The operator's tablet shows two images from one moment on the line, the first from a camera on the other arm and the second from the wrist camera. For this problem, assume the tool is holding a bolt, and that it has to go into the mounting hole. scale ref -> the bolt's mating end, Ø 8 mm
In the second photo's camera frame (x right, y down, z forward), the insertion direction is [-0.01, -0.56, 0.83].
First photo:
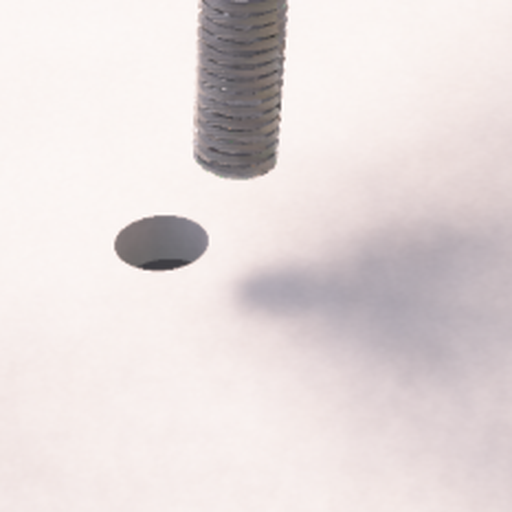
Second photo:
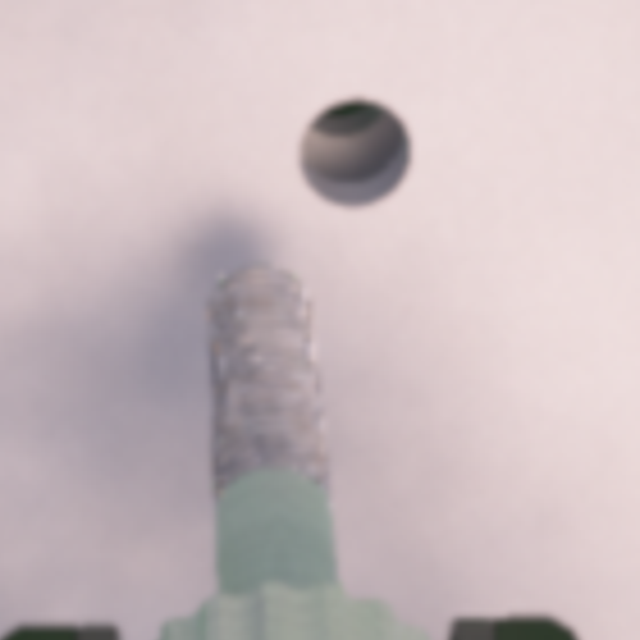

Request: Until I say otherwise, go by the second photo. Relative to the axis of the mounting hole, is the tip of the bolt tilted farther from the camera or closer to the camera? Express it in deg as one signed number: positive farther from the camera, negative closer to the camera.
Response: -7.1
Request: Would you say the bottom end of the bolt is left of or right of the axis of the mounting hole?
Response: left
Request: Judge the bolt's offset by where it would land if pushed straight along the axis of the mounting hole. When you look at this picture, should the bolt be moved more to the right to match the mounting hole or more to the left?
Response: right
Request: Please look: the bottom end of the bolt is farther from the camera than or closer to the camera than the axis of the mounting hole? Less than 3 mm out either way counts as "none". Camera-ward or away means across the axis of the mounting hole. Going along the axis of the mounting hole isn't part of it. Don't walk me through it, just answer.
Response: farther
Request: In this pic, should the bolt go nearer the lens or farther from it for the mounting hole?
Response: Nearer
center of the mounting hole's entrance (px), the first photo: (161, 242)
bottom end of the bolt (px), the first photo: (235, 158)
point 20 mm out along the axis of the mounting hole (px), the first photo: (140, 65)
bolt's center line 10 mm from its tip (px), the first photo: (240, 62)
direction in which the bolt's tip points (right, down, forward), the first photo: [-0.15, 0.73, 0.67]
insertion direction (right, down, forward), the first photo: [-0.03, 0.71, 0.71]
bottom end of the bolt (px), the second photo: (259, 305)
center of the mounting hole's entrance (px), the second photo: (355, 154)
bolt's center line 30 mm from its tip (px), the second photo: (276, 558)
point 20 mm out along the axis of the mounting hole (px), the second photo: (376, 254)
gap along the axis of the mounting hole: 14 mm
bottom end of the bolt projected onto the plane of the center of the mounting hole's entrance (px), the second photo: (253, 232)
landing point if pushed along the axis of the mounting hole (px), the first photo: (246, 281)
